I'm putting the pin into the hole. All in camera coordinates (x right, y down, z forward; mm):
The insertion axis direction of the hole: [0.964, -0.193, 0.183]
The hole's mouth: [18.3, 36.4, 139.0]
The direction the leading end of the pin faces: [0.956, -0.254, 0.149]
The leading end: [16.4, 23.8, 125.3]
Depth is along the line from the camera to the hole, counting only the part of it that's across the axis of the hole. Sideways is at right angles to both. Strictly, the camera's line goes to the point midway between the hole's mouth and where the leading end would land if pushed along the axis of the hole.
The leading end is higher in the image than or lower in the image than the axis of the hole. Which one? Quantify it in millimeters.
Higher, 9.0 mm
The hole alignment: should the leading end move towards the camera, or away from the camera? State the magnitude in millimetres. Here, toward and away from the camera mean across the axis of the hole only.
Away, 16.4 mm
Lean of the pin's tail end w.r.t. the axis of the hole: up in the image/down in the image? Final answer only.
Down
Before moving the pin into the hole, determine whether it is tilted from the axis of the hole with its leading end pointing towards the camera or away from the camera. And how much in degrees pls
Towards, 2.8°
